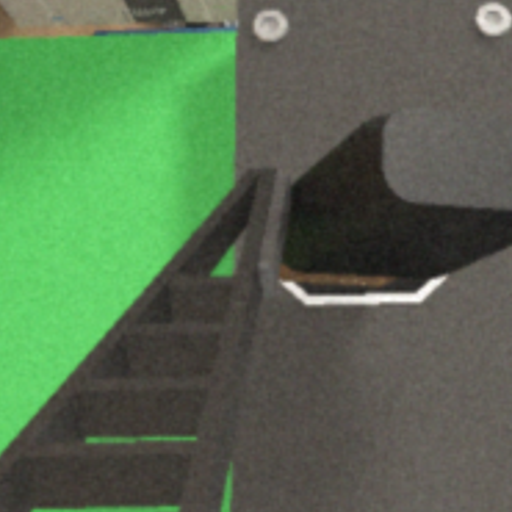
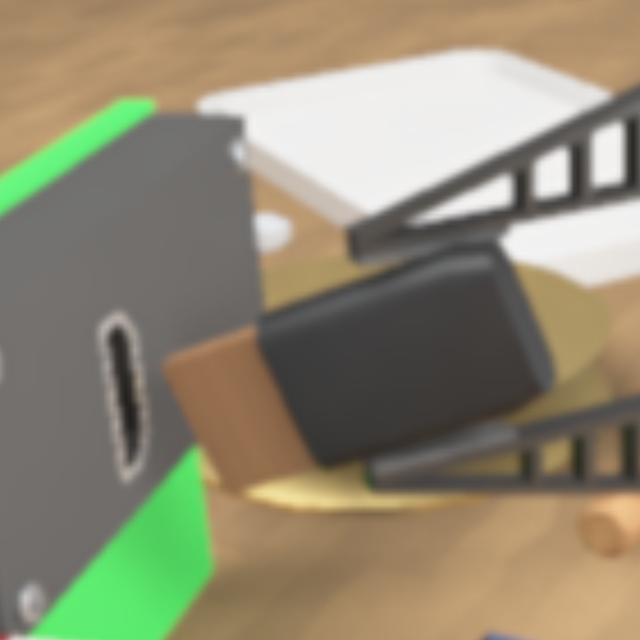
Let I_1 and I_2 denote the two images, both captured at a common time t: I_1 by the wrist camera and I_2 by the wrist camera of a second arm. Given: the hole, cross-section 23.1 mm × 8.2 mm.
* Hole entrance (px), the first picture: (362, 268)
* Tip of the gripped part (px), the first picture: (327, 257)
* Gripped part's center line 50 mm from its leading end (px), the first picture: (469, 169)
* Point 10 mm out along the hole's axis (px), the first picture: (359, 254)
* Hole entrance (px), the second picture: (126, 393)
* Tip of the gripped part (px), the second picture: (202, 423)
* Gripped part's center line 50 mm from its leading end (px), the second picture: (500, 324)
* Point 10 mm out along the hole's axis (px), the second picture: (187, 397)
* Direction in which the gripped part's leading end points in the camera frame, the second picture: [-0.88, 0.25, 0.40]
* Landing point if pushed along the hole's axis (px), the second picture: (132, 418)
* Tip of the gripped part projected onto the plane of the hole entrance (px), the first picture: (333, 273)
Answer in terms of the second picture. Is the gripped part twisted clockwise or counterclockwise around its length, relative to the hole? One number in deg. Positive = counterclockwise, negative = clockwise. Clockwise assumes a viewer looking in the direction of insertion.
0
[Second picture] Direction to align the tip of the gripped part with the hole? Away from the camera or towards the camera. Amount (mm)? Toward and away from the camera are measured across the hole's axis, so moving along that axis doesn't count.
Towards, 3 mm
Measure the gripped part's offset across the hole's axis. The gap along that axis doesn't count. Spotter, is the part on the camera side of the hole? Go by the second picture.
No
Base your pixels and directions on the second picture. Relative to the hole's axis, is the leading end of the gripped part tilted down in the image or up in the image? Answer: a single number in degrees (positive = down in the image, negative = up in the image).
20
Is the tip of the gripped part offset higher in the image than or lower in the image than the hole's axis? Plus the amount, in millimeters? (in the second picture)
Lower, 4 mm
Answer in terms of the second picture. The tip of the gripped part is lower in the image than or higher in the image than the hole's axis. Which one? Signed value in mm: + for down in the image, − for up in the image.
4
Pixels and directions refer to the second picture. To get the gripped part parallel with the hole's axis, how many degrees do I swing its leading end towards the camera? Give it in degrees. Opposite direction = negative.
9
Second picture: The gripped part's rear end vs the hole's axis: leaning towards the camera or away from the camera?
Towards
